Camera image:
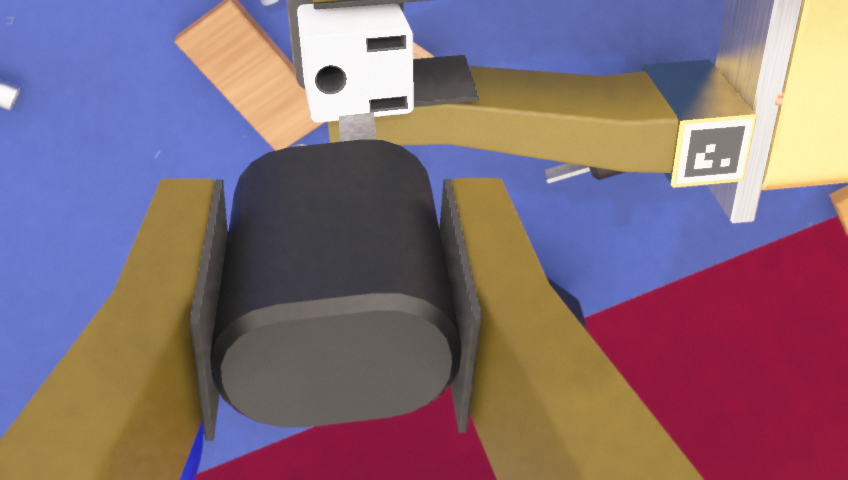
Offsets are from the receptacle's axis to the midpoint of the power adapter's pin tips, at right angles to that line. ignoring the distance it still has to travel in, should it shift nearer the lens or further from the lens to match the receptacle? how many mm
nearer the lens, 6.0 mm
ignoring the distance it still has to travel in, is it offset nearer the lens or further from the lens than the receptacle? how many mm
further from the lens, 6.0 mm
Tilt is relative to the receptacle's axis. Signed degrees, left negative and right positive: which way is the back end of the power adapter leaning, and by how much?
-6°
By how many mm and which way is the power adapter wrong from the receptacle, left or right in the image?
8.8 mm left
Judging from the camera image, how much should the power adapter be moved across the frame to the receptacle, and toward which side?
8.8 mm toward the right
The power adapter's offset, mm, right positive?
-8.8 mm
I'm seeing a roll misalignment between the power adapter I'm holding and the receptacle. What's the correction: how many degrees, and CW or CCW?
4° CW
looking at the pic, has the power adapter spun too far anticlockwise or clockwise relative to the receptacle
anticlockwise
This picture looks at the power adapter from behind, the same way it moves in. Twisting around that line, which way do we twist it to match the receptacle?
Clockwise.
